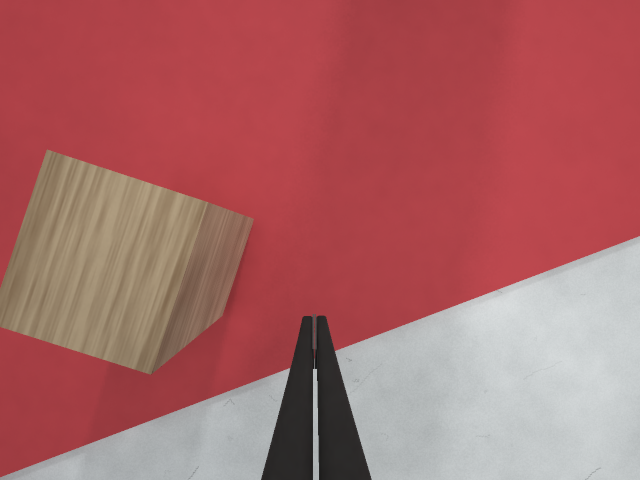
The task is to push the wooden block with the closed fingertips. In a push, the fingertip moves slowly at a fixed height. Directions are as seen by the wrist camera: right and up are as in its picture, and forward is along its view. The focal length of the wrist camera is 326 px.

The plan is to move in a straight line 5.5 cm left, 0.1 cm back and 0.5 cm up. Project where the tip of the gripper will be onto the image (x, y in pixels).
(170, 311)

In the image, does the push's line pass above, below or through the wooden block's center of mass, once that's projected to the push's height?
Below it

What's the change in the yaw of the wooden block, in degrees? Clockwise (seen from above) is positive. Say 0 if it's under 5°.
25
